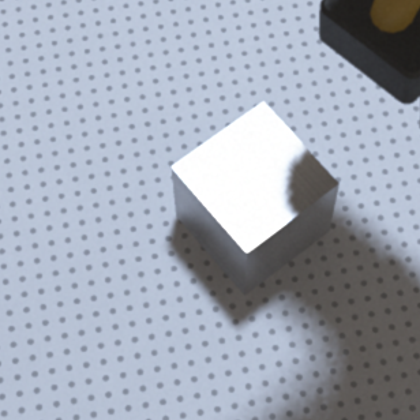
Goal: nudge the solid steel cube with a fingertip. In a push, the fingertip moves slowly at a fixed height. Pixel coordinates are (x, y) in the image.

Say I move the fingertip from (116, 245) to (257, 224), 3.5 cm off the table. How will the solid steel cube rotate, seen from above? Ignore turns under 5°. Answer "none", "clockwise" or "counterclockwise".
counterclockwise
